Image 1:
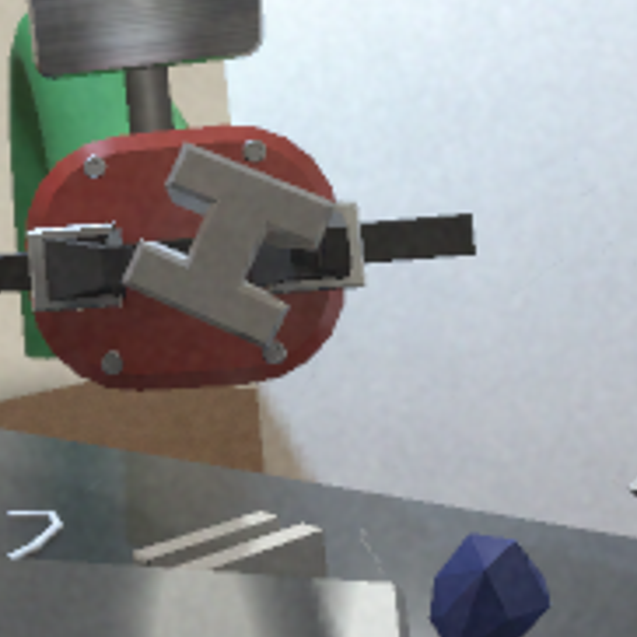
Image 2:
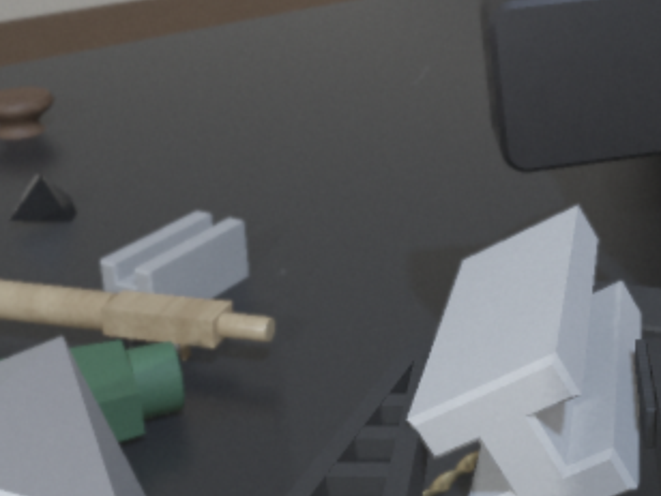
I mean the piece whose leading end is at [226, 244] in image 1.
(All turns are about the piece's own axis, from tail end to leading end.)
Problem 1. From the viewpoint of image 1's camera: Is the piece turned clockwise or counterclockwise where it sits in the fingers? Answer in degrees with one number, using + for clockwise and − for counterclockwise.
29.2

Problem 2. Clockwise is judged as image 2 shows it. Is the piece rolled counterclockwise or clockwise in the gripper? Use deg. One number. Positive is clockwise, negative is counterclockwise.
-29.2

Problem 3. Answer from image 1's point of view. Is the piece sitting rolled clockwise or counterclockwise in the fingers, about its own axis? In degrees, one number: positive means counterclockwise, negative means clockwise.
-29.2

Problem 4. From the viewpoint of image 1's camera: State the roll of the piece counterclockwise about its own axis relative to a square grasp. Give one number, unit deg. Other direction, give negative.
-29.2
